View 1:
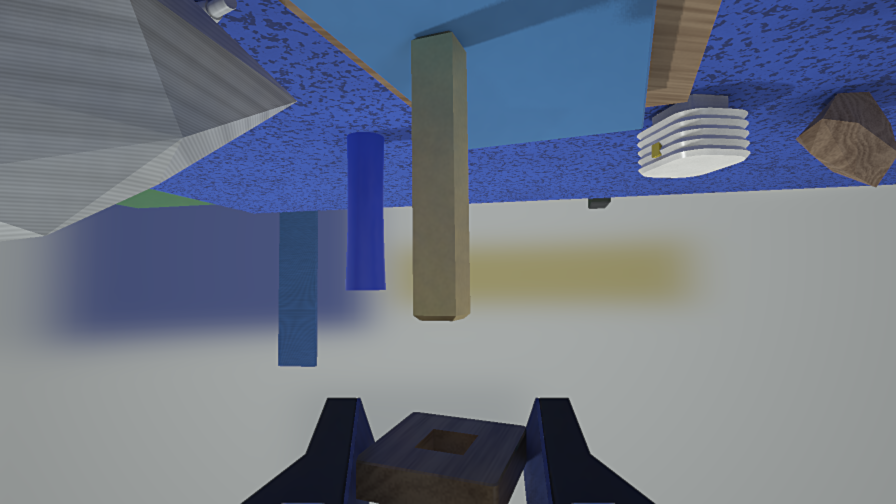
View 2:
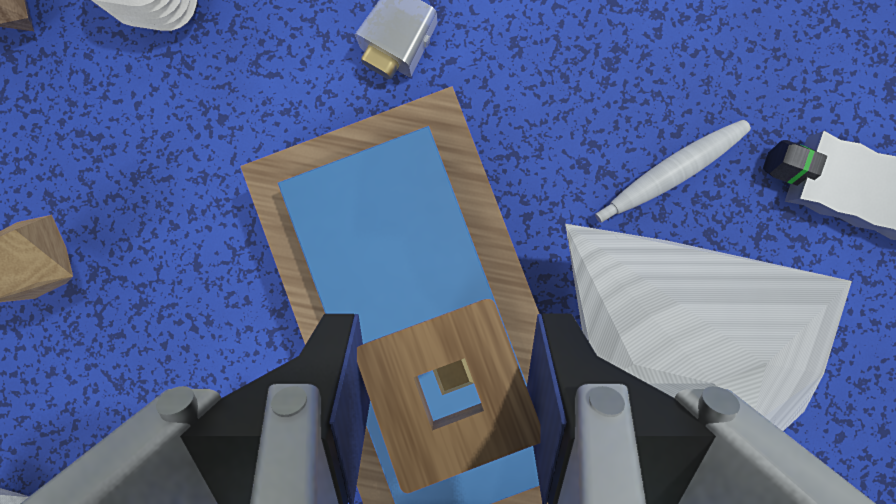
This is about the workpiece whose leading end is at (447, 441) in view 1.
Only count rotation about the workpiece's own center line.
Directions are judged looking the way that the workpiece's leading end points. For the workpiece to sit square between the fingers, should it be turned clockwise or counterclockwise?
clockwise

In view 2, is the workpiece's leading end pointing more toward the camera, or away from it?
away
